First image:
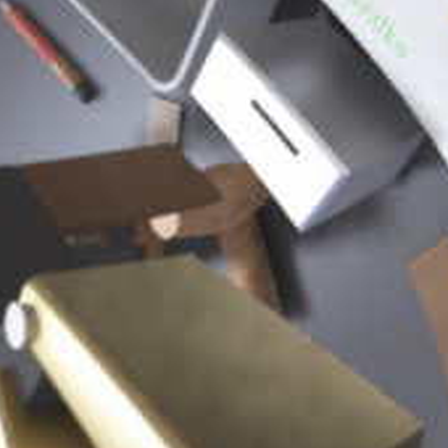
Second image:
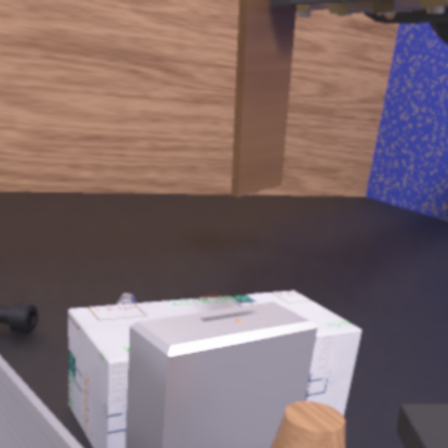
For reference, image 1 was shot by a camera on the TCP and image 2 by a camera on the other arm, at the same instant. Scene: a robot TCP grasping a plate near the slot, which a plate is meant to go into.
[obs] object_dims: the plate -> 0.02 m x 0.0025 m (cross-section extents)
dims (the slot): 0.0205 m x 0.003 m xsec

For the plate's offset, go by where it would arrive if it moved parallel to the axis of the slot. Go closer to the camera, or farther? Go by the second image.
Closer.

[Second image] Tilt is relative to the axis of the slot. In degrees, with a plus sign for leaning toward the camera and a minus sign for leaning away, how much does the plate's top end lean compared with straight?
+6°

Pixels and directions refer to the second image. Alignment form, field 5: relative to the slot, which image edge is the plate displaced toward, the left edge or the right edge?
Right edge

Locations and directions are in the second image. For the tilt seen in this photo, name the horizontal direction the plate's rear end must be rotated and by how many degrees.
Right, 3°

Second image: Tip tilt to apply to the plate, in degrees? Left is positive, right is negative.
+3°

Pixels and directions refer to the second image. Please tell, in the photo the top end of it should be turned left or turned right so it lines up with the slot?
right
